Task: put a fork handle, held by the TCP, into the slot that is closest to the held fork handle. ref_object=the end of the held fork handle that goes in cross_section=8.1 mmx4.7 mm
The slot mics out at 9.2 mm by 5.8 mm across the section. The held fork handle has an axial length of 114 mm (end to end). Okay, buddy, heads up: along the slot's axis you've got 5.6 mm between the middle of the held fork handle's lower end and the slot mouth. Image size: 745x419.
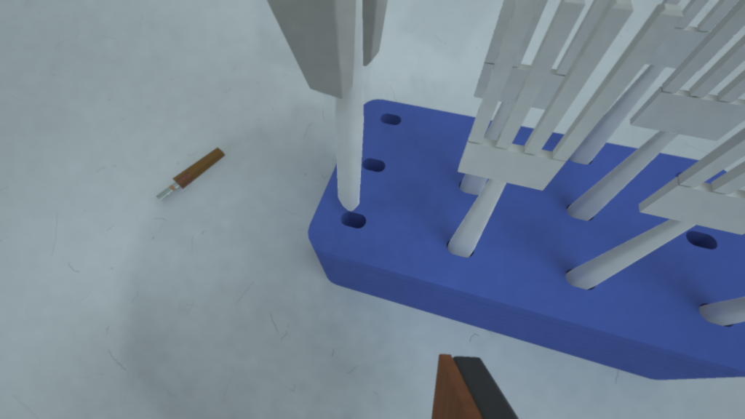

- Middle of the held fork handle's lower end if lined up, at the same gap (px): (352, 212)
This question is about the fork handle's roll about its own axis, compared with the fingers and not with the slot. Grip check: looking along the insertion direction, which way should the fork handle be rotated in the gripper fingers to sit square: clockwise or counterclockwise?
Counterclockwise
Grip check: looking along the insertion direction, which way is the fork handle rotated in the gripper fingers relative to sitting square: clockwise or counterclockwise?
Clockwise
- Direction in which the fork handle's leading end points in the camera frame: [-0.06, 0.57, 0.82]
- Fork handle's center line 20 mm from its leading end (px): (348, 166)
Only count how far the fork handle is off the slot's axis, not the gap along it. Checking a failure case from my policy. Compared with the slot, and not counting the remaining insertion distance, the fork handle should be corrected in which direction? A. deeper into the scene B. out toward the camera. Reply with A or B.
B
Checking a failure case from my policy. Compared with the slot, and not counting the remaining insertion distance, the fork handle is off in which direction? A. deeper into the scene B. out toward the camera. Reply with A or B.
A
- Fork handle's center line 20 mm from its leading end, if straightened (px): (342, 171)
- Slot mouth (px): (353, 219)
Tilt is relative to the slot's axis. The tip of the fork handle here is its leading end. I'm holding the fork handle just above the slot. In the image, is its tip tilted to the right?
No
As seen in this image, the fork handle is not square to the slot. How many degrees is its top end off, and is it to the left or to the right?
6 degrees, to the right
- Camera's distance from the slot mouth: 11.5 cm
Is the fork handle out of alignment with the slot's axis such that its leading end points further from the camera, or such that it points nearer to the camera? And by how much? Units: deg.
5° nearer
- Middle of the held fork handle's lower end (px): (348, 206)
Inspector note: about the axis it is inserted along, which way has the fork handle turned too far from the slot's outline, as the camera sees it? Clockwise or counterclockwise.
clockwise
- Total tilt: 7°
